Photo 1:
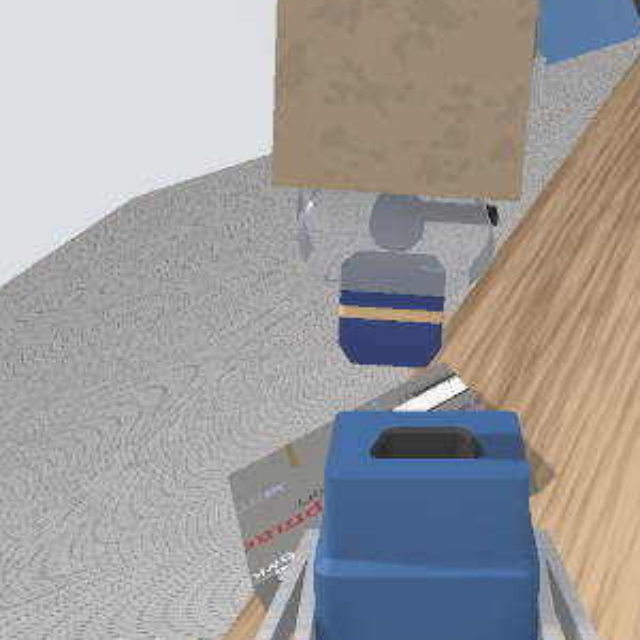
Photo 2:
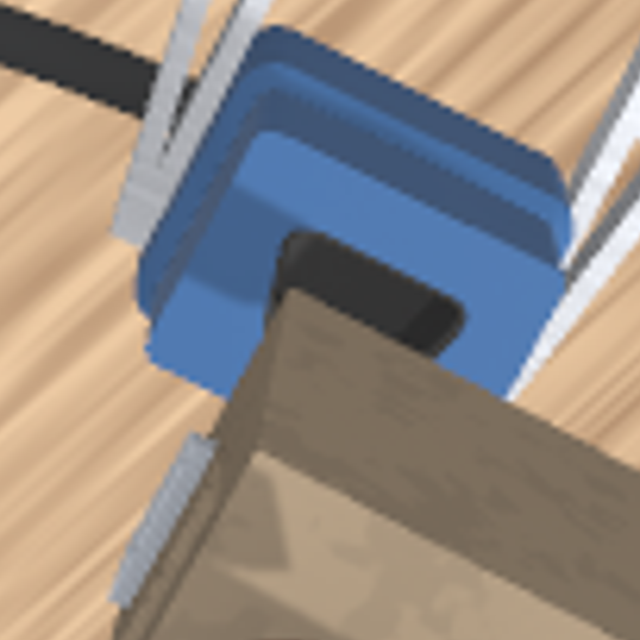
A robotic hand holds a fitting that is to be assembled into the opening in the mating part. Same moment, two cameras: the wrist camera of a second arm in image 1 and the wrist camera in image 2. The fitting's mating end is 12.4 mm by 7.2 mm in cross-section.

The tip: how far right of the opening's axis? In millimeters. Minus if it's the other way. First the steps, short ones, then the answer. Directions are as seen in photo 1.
Tip at [389, 357], opening at [426, 442]
Gap along the axis ≈ 11.4 mm
Pushed straight in, it lands at [390, 443]
Its miss has a component of 36.7 px left
Scale that way ≈ 7.96 px/mm
Offset = 36.7 / 7.96 = 4.6 mm
=> -4.6
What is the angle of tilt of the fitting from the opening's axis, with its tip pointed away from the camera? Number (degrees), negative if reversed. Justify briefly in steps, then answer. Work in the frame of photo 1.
If it were straight, the fitting would be seen about 69° from end-on
It's seen about 68° from end-on
Its back end leans 69 - 68 = 1° toward the camera, so its tip points away from the camera
=> 1
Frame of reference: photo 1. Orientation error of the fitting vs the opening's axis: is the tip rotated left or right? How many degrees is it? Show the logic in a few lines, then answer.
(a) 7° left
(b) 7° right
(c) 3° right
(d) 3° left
Tip at [389, 357]
30 mm back along its center line: [403, 116]
If it were straight, that would be at [387, 116]
The difference has a component of 15.7 px right
At about 8.54 px/mm, that's 15.7 / 8.54 = 1.8 mm
Its back end leans asin(1.8 / 30) = 3° that way, so its tip points left
=> d
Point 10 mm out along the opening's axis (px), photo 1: [426, 367]
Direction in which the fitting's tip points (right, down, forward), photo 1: [-0.06, 0.97, 0.22]
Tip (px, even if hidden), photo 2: [420, 404]
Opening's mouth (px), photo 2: [355, 317]
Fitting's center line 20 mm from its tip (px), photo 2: [413, 521]
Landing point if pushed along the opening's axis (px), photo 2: [415, 342]
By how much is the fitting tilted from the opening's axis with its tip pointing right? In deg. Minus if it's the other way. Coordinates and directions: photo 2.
3
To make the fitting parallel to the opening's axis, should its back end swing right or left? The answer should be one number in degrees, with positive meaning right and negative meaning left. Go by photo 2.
3
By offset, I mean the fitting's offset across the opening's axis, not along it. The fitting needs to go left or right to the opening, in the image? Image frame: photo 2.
Left
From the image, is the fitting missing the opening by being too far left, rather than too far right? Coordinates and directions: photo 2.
No
